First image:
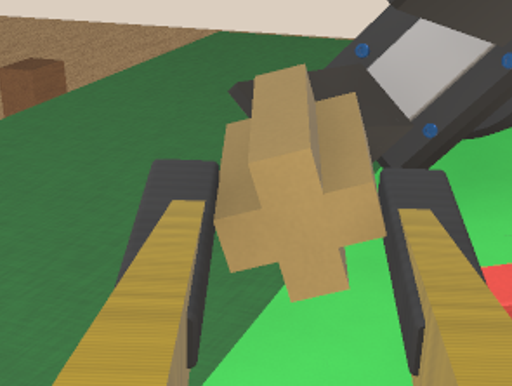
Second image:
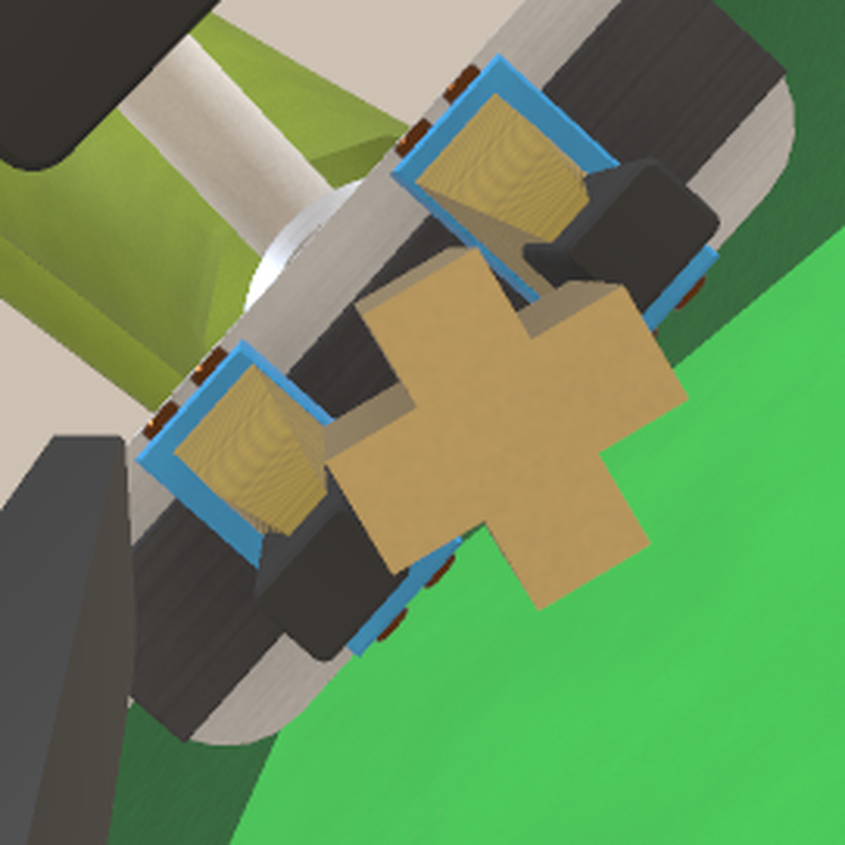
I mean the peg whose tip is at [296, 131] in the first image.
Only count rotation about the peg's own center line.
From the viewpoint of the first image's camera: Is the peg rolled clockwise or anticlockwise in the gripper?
Anticlockwise
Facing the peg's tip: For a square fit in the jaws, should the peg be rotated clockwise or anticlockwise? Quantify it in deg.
Anticlockwise, 17 degrees
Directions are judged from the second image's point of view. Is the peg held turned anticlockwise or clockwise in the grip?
Clockwise
